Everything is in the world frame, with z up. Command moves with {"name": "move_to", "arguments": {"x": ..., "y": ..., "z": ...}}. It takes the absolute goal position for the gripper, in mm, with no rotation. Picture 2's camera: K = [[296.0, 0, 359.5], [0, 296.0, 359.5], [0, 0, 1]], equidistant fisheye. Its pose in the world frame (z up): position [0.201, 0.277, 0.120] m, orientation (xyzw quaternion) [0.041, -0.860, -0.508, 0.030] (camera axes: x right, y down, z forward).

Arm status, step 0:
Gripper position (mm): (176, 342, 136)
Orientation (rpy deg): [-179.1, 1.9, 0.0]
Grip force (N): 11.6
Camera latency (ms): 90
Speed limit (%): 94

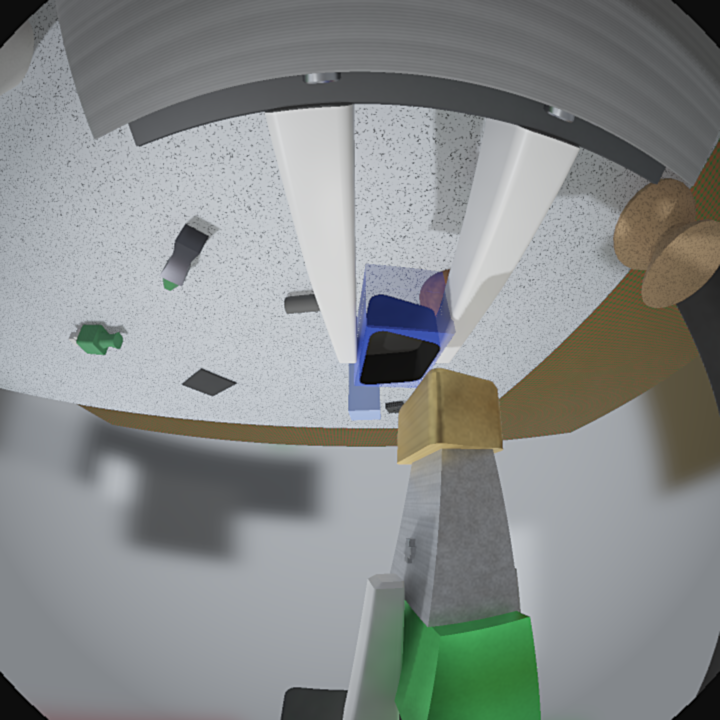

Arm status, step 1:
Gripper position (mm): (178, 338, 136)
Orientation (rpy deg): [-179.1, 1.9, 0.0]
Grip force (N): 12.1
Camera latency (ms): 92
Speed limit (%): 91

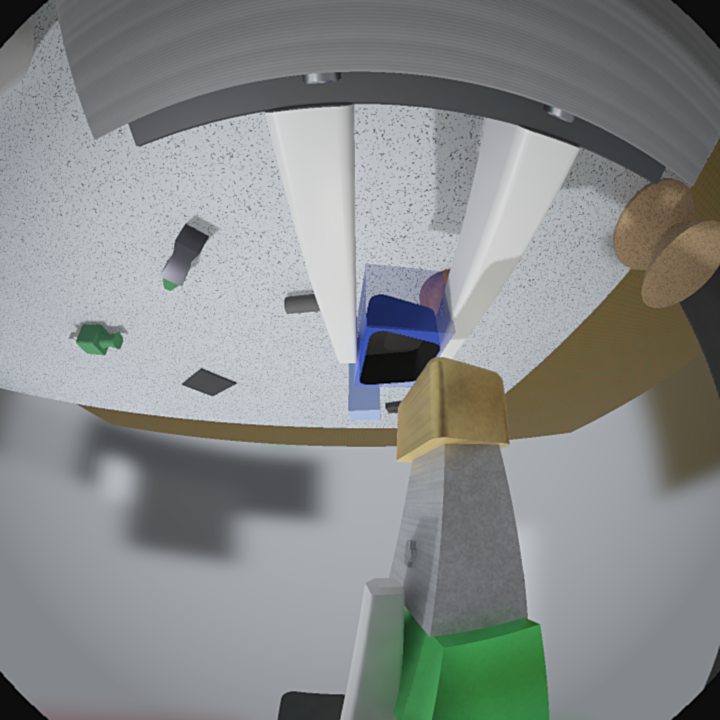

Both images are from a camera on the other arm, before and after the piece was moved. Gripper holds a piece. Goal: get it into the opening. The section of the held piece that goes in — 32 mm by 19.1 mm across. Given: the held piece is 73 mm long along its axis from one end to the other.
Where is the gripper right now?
(178, 338, 136)
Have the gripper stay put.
{"name": "move_to", "arguments": {"x": 178, "y": 338, "z": 136}}
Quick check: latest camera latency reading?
92 ms
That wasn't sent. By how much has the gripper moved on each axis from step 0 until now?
(2, -4, 0)
